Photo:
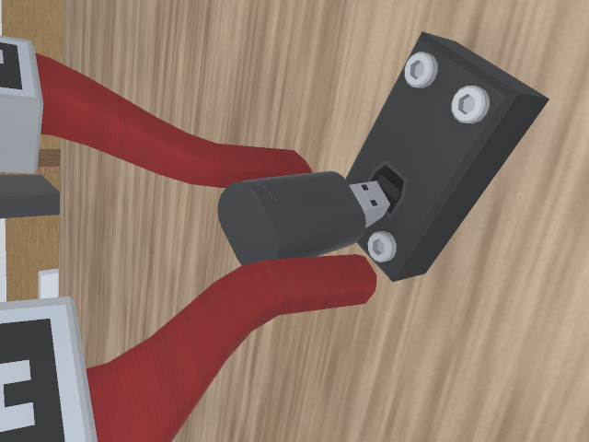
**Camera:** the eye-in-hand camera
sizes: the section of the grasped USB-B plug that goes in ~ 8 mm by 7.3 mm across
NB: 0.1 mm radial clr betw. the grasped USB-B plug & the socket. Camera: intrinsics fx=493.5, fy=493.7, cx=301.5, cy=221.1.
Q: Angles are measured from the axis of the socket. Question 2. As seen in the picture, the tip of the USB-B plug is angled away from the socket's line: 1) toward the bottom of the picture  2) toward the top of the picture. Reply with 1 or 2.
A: 2
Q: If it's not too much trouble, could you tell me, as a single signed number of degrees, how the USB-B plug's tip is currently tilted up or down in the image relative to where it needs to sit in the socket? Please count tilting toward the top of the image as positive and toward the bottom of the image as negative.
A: +4°
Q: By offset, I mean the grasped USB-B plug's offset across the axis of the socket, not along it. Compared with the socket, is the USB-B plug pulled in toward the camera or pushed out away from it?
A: Pushed out
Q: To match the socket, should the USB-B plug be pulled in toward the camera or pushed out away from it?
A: Pulled in
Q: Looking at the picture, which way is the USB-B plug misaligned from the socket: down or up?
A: Down
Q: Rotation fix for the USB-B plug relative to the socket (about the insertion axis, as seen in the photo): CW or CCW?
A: CCW
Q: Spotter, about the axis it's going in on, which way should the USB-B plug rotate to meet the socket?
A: Counterclockwise
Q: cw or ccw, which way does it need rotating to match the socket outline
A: ccw
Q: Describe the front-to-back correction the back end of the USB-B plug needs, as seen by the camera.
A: Leaning away from the camera
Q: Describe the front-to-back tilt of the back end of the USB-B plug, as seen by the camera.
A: Leaning toward the camera
